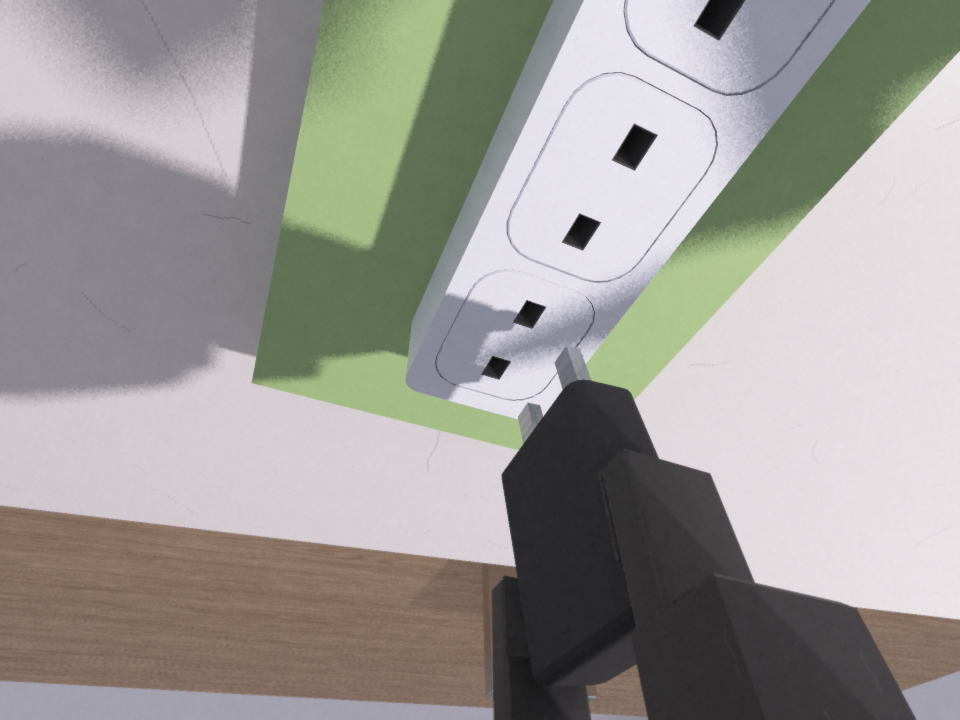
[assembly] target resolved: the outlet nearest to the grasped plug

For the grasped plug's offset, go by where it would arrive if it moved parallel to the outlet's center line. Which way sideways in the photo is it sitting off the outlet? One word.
right
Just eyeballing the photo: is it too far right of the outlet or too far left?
It's too far right.
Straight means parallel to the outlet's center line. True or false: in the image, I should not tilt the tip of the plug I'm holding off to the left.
True
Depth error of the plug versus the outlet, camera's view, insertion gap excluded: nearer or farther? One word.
farther
